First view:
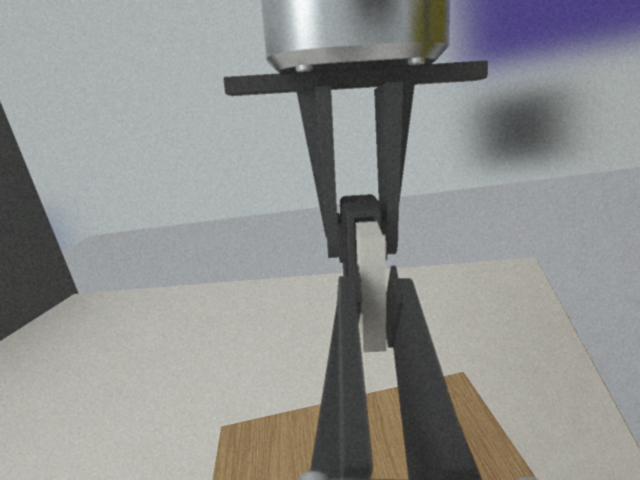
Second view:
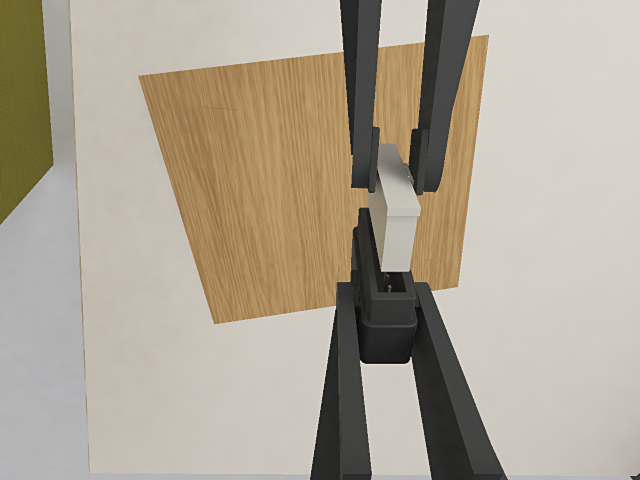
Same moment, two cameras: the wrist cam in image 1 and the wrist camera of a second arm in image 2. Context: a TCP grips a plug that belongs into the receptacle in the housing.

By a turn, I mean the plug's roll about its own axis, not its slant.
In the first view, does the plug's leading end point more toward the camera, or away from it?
away

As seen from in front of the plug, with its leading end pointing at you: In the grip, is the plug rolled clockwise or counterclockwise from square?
clockwise

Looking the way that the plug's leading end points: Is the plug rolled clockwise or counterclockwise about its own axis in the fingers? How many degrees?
counterclockwise, 5 degrees
